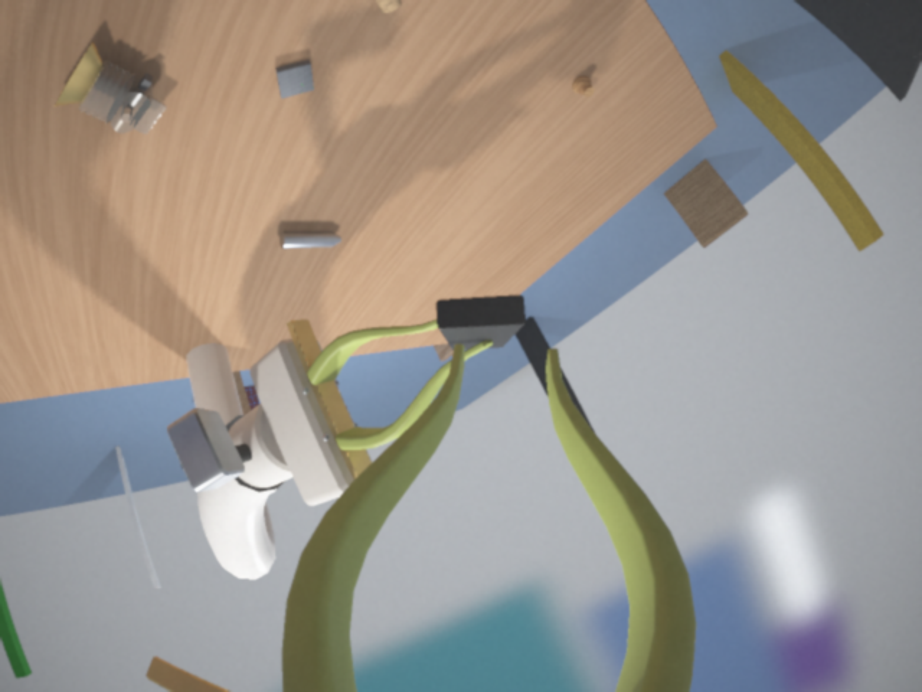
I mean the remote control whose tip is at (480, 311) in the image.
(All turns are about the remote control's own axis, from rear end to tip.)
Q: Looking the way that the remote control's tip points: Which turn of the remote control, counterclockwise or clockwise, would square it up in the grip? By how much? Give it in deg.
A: 22 deg clockwise

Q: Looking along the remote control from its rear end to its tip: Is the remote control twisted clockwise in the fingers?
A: no

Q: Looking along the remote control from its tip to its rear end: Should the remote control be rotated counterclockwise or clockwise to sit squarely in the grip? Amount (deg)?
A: 22 deg counterclockwise
